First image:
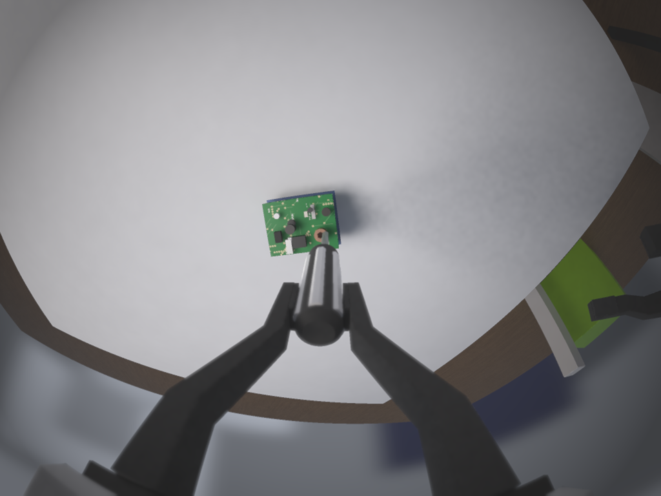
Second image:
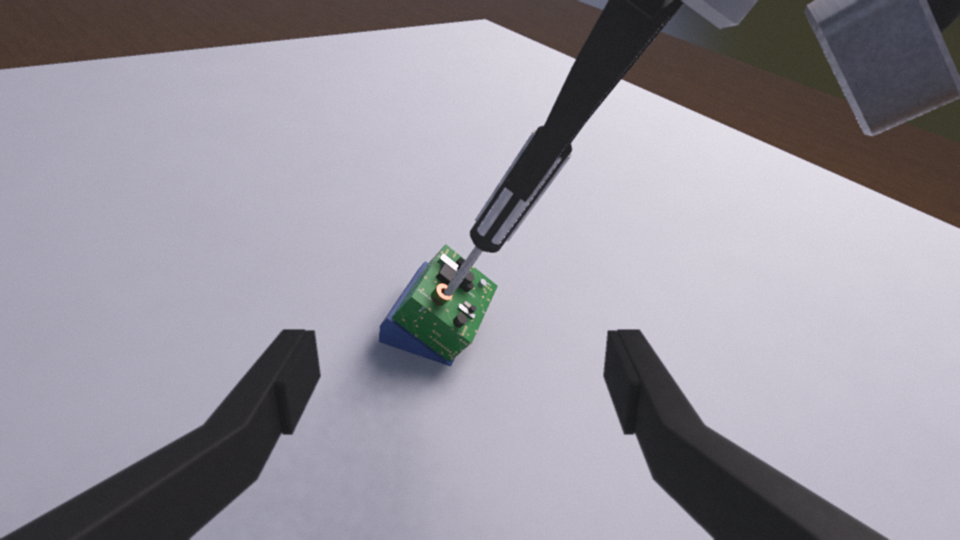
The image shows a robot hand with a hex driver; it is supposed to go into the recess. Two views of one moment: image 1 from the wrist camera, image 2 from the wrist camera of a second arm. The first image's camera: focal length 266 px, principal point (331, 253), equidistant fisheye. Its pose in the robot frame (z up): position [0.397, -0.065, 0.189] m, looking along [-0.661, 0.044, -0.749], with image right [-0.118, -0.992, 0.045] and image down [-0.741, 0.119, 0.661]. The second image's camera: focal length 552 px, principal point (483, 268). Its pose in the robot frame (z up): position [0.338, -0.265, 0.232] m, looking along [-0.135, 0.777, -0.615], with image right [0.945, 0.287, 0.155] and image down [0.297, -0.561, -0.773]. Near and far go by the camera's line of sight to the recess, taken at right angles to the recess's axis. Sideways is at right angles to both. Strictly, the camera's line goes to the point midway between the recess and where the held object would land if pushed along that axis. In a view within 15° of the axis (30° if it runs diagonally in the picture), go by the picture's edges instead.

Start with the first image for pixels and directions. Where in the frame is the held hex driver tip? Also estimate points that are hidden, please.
(325, 234)
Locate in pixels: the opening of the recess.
(320, 235)
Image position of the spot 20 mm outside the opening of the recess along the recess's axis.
(319, 241)
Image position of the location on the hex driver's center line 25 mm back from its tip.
(324, 246)
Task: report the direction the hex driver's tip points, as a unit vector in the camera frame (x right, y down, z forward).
[0.00, -0.38, 0.93]
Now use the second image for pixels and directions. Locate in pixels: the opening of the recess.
(444, 291)
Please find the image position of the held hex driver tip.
(447, 293)
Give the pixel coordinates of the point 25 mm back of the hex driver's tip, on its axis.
(468, 263)
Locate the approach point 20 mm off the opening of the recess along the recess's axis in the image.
(465, 271)
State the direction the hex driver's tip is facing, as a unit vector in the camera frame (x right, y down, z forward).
[-0.46, 0.63, 0.62]
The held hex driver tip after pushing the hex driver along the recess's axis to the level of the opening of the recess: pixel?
(444, 297)
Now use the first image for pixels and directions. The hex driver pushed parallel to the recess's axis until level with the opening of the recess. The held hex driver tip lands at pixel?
(325, 233)
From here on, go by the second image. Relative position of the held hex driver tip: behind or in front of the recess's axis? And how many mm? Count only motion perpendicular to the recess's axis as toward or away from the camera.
3 mm in front
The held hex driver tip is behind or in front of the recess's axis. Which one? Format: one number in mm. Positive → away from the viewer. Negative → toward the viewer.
-3
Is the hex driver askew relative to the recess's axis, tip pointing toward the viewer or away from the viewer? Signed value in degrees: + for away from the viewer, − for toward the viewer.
+1
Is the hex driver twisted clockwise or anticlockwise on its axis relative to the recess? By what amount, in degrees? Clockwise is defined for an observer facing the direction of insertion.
Can't tell exactly from this view: probably between 28° clockwise and 8° anticlockwise. I'd look again from closer, or from another side.
